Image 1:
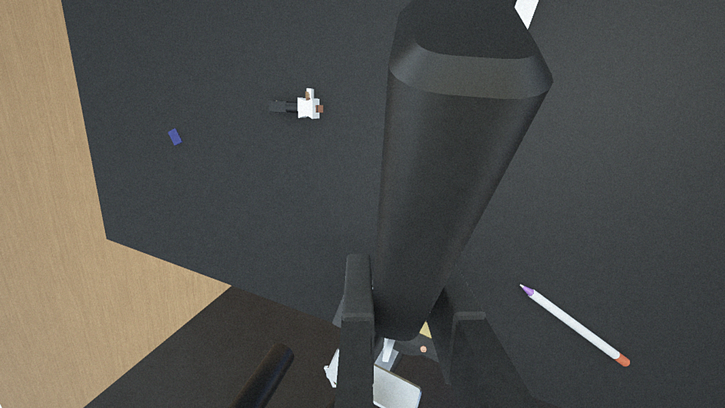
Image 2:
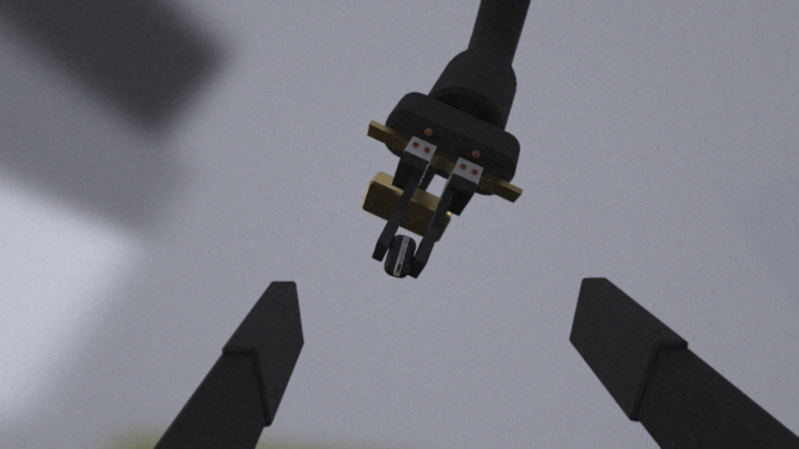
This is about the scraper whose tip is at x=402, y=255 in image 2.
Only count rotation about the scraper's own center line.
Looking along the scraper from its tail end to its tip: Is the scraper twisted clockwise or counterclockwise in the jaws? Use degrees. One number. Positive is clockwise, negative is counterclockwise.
9.5
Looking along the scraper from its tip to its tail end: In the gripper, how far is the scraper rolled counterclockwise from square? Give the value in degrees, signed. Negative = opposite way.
9.5
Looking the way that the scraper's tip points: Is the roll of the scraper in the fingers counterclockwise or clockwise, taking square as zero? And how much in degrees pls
clockwise, 9.5°
